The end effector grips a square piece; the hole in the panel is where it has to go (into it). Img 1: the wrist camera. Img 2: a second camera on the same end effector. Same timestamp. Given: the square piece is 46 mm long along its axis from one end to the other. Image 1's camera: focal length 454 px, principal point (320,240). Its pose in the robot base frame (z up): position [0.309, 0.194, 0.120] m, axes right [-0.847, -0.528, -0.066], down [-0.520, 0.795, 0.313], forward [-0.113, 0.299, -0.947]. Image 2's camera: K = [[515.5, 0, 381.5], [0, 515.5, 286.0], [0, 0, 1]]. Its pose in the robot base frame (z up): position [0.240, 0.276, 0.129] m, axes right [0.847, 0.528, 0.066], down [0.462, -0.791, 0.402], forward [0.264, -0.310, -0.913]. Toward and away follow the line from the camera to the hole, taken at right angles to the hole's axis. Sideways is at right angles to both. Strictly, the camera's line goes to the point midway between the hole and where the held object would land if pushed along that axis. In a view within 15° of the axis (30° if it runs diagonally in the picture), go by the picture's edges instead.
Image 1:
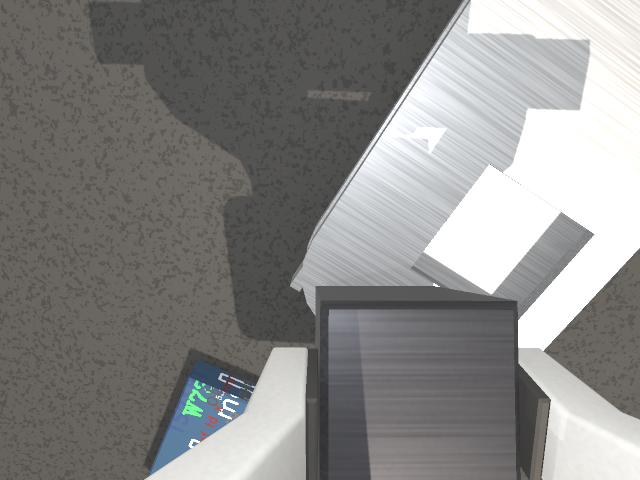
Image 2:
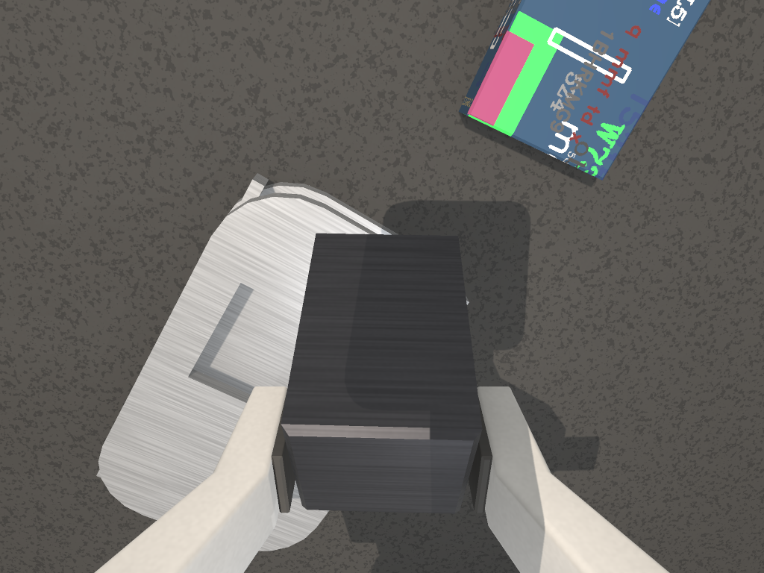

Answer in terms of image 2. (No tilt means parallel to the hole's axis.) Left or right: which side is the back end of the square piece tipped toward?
Left
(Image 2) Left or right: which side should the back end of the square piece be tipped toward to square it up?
Right
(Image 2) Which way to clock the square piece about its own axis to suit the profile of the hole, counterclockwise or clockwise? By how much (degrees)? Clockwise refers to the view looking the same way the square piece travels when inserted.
clockwise, 32.2 deg
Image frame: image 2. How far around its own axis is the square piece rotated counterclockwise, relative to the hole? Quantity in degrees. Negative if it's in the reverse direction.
32.2
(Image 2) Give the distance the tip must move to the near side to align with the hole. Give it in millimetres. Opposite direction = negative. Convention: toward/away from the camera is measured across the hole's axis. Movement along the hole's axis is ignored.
-26
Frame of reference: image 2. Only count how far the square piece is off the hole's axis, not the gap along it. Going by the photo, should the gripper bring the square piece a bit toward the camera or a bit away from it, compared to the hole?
A bit away from the camera, 26 mm.
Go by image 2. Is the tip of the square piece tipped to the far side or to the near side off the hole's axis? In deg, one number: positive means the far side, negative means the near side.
-21.7
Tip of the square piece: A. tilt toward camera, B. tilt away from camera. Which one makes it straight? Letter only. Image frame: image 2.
B
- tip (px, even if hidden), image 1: (374,345)
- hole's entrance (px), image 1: (500,251)
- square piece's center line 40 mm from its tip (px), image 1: (412,391)
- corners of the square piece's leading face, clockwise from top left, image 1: (320,290), (428,290), (429,401), (319,401)
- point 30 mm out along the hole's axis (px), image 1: (553,309)
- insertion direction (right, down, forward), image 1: [0.07, -0.31, 0.95]
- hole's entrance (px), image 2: (269,357)
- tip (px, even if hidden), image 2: (386,281)
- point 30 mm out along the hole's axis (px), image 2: (249,437)
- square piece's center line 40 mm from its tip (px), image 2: (381,443)
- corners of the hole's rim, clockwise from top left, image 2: (240,282), (351,338), (294,423), (187,377)
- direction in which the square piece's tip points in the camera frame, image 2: [0.03, -0.71, 0.71]
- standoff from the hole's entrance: 6 mm
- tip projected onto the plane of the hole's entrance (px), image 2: (384,271)
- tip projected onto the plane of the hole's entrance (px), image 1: (373,332)
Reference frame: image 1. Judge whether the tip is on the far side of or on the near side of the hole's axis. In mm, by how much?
far side, 9 mm
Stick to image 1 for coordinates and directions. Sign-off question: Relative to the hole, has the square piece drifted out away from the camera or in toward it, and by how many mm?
Out away from the camera, 9 mm
